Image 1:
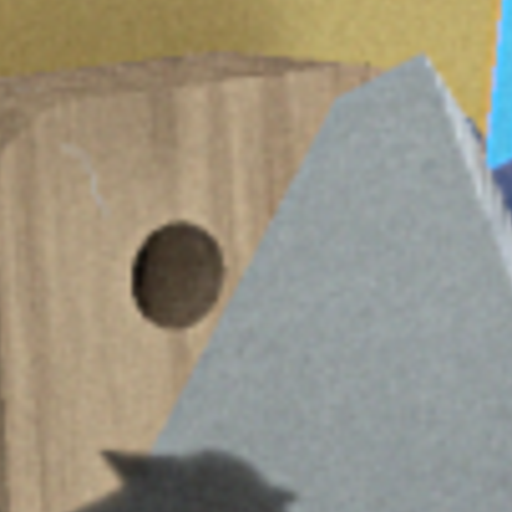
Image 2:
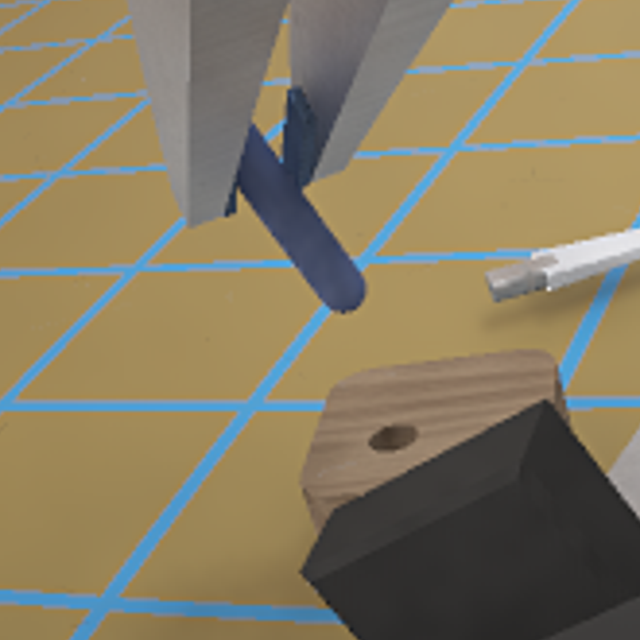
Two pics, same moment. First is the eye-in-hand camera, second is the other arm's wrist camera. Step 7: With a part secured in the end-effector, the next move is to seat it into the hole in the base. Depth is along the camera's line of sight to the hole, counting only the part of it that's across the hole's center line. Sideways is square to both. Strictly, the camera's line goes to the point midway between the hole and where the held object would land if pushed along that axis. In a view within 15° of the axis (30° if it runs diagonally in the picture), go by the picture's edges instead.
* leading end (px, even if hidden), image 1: (345, 307)
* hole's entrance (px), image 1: (178, 275)
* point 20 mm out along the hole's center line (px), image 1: (352, 315)
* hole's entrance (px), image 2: (393, 437)
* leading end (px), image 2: (355, 305)
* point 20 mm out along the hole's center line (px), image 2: (355, 299)
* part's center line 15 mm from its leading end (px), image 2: (288, 215)
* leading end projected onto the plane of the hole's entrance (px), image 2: (391, 437)
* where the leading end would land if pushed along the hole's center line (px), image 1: (178, 270)

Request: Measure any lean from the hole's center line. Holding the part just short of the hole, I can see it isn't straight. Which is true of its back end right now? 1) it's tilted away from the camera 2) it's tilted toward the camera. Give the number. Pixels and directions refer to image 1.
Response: 2

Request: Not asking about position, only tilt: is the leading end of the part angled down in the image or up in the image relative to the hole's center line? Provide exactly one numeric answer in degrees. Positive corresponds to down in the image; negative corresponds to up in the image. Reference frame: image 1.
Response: 13

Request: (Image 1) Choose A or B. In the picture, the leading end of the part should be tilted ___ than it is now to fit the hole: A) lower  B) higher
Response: B

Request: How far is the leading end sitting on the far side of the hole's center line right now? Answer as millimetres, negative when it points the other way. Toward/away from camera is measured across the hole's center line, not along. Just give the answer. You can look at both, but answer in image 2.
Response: 0.1
